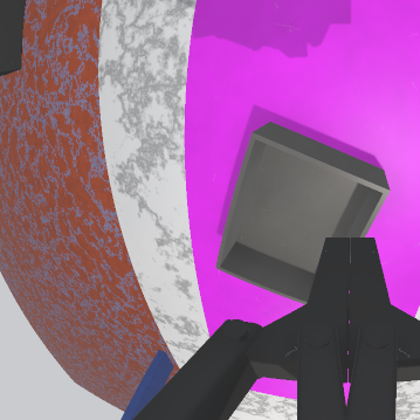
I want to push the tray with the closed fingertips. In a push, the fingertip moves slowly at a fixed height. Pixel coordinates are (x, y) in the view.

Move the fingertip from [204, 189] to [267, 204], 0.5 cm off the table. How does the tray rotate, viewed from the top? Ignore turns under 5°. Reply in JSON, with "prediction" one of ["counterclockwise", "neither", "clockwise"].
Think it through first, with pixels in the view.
In the view, it goes mostly right.
The center of mass is at [297, 218]. Projected to the push's height, it's at [299, 211].
The push's line passes through the center of mass.
Pushing right, through the center of mass, slides it with almost no turn.
Answer: {"prediction": "neither"}
